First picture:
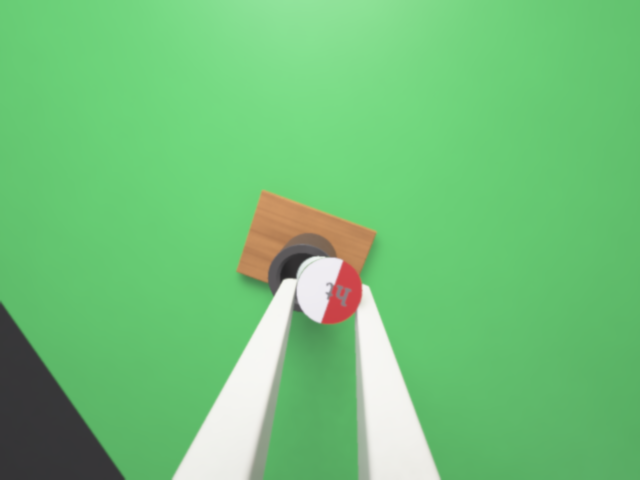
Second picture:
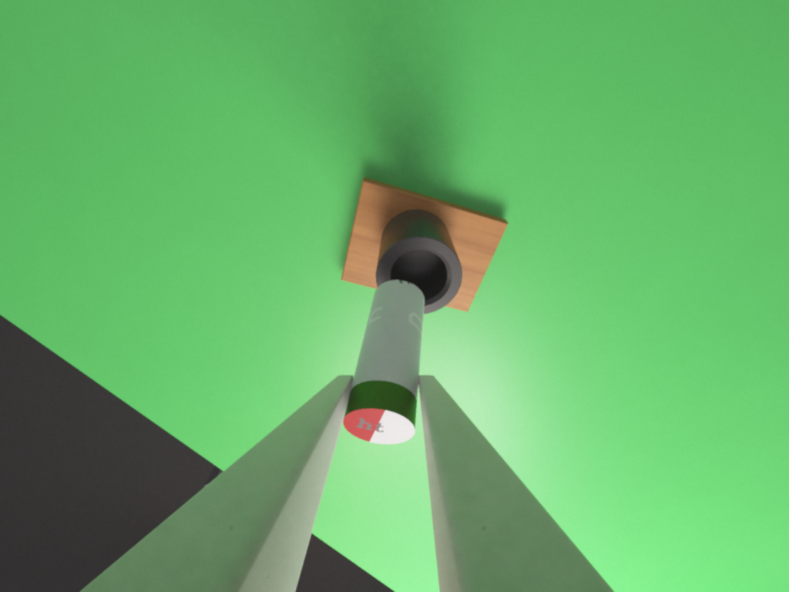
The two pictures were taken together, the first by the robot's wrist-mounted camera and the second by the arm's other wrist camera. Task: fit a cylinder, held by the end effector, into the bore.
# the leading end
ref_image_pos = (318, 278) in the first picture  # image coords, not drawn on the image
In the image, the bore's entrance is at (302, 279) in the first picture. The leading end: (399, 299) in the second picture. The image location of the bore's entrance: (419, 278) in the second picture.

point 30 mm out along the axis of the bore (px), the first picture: (296, 295)
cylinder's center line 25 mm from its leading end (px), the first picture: (321, 281)
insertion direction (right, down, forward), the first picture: [0.05, -0.19, 0.98]
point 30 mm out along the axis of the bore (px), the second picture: (422, 309)
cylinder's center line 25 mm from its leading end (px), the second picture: (392, 339)
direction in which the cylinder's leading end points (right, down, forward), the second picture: [0.10, -0.67, 0.73]
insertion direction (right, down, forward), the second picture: [0.00, -0.50, 0.87]
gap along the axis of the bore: 1.3 cm
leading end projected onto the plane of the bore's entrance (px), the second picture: (399, 287)
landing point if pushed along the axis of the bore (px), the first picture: (319, 272)
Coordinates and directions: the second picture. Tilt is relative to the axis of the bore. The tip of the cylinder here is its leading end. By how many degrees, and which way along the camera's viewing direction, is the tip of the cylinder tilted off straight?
12° toward the camera
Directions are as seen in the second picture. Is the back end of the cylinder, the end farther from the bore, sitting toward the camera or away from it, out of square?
Away from it
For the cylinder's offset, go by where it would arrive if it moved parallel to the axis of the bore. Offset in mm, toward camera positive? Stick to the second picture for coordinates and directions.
-5 mm
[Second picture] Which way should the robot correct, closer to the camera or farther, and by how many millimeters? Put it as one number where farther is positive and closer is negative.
-5 mm
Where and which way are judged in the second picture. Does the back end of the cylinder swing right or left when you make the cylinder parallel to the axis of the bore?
right
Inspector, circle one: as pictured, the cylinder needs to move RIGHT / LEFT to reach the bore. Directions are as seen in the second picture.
Right
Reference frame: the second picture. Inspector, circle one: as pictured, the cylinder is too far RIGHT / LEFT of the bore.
Left
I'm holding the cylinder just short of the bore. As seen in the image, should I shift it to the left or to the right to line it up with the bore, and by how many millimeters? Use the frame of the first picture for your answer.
To the left, 9 mm
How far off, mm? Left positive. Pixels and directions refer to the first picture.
-9 mm
